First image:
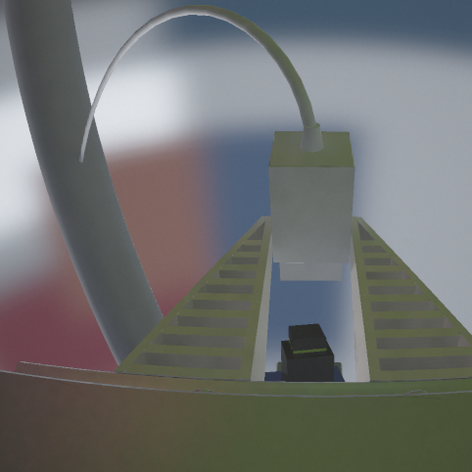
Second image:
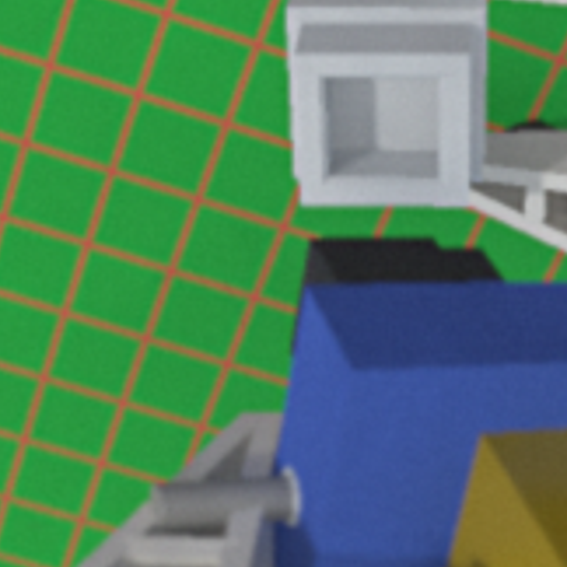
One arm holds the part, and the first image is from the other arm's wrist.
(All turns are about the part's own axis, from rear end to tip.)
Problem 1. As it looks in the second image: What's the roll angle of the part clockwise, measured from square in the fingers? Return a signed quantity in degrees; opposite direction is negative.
+11.8
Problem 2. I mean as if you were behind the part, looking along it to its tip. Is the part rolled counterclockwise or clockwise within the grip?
clockwise
